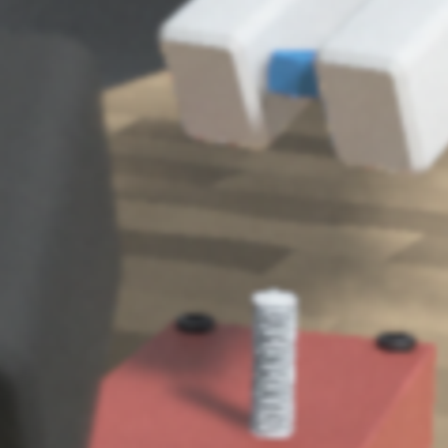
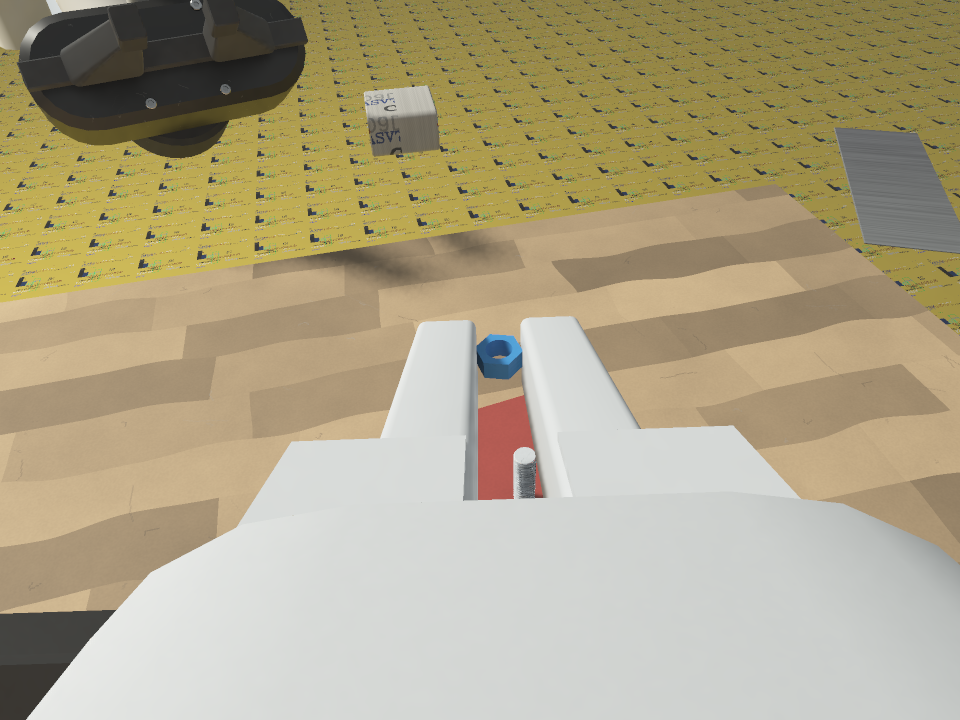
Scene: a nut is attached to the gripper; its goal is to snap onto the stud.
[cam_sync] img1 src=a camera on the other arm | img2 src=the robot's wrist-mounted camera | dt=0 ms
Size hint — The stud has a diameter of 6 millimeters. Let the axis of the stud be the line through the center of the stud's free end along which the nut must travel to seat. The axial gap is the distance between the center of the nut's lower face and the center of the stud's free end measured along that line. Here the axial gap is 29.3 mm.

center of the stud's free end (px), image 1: (274, 297)
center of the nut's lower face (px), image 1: (307, 93)
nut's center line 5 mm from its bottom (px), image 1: (310, 55)
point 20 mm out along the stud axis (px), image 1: (279, 153)
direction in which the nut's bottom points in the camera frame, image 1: [-0.08, 0.98, 0.18]
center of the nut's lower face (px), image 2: (499, 364)
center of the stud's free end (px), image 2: (525, 455)
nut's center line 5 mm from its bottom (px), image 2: (498, 349)
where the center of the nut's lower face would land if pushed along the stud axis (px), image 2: (501, 447)
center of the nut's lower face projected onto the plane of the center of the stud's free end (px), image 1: (300, 309)
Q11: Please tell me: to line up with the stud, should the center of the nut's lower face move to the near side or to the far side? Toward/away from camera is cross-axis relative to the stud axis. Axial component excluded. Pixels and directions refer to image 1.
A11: far side
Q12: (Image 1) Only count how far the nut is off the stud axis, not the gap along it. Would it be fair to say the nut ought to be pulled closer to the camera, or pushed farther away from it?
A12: pushed
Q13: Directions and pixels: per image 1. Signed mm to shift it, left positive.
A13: 3 mm
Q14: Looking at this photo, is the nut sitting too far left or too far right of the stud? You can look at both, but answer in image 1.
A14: It's sitting too far right.
